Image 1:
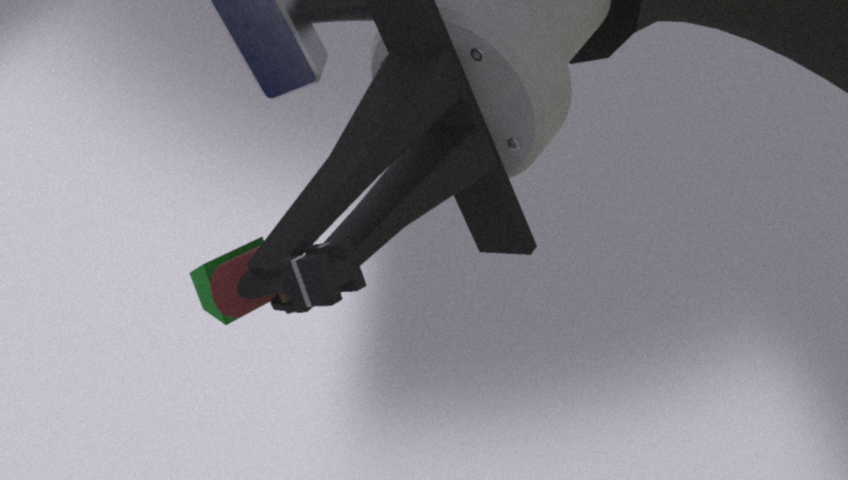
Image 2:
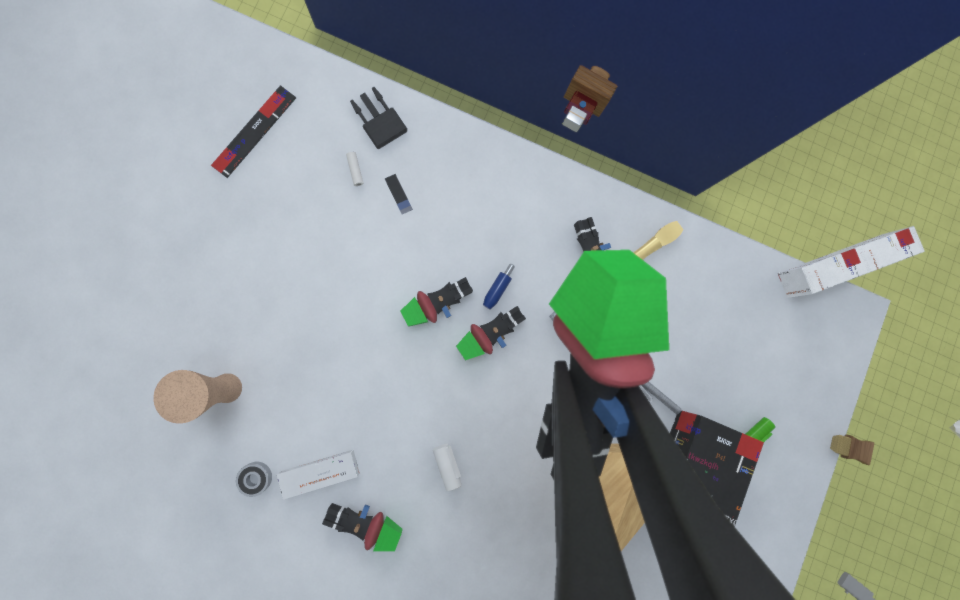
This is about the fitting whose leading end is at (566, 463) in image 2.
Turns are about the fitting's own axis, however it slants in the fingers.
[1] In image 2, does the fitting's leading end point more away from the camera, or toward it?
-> away
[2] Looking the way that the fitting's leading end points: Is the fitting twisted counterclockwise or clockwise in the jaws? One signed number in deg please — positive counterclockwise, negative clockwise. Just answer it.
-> 18
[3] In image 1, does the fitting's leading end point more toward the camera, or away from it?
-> toward
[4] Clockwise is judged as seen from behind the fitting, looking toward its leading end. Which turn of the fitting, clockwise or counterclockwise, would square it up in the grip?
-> clockwise
